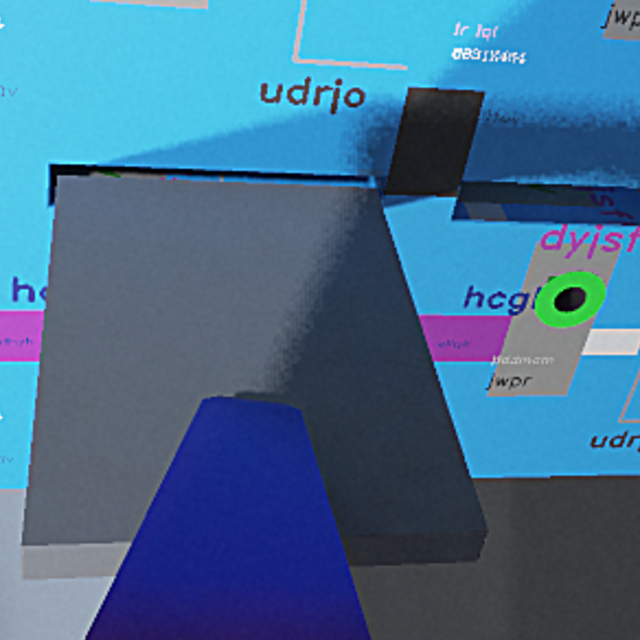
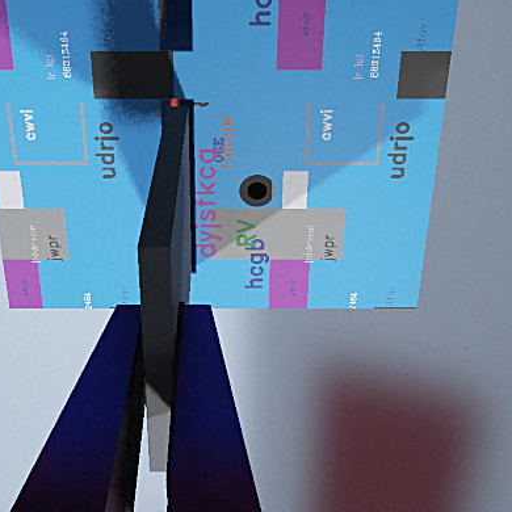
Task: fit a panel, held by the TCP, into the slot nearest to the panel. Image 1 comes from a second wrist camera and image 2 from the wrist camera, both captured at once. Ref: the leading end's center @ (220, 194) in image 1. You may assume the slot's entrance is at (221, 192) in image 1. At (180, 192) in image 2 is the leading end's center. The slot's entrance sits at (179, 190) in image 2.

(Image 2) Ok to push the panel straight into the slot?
Yes. It's lined up and straight, so slide it straight in.
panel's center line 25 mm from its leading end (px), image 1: (239, 355)
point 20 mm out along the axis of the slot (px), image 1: (237, 315)
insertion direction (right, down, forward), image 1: [-0.16, -0.53, 0.83]
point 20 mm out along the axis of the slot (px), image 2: (172, 249)
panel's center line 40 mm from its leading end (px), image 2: (163, 335)
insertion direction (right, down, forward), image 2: [0.00, -0.37, 0.93]
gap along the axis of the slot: 0.2 mm
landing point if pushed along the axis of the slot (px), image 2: (180, 191)
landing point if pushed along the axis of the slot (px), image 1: (220, 193)

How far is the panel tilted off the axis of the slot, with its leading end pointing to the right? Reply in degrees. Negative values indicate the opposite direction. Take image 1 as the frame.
0
